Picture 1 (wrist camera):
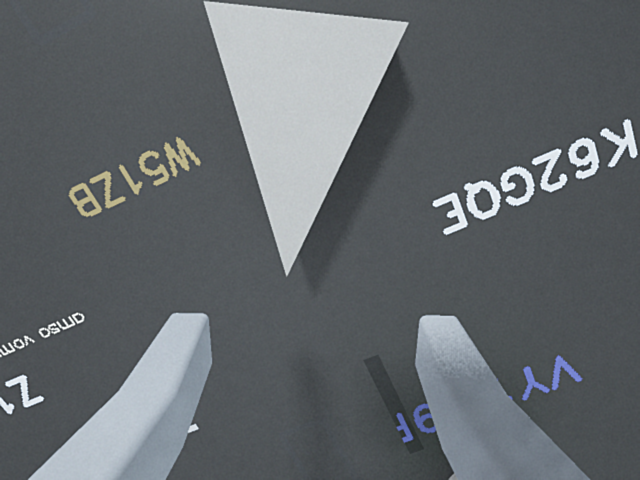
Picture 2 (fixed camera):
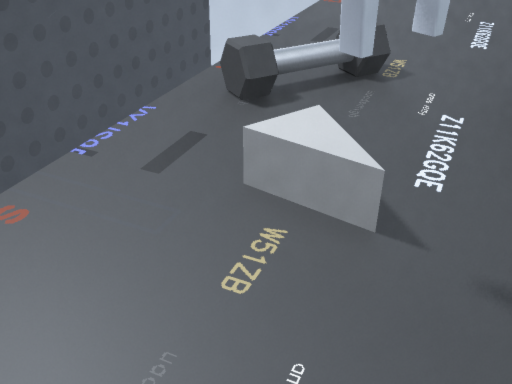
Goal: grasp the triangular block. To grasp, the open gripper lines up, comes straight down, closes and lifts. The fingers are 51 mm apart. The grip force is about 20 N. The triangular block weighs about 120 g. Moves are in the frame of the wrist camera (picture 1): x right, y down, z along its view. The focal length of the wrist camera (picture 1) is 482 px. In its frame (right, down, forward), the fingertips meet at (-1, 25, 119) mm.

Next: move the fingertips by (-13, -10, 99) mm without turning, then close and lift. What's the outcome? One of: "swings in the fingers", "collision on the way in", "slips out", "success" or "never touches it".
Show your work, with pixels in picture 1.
Open fingertips: (230, 272) and (343, 273)
Their height above the table: 14 mm
Way in: clear.
Between the pads: nothing. They close 4 mm to the side of it.
Answer: never touches it
